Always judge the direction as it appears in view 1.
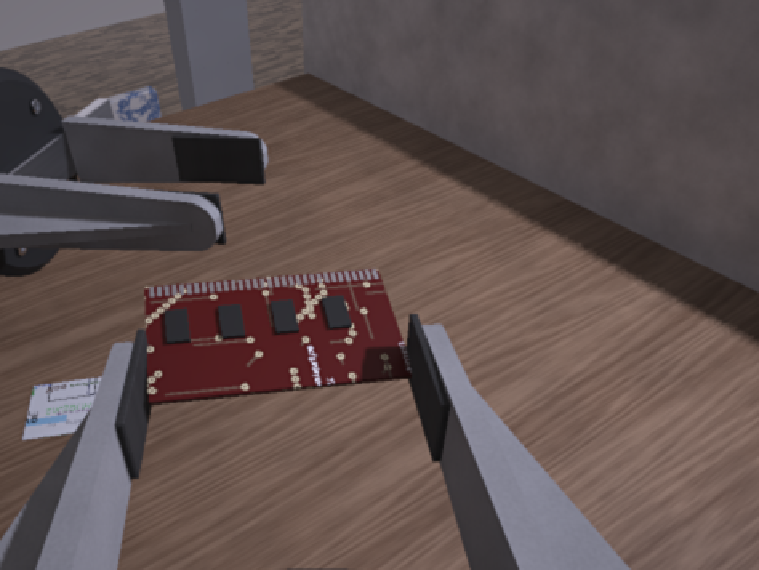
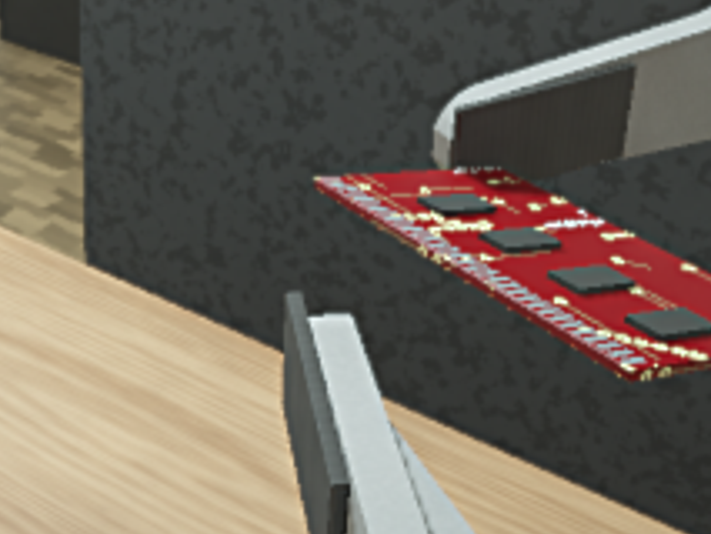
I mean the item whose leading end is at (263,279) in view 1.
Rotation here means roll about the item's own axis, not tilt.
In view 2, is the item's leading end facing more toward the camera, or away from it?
toward
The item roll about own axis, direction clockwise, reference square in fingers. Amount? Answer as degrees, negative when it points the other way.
5
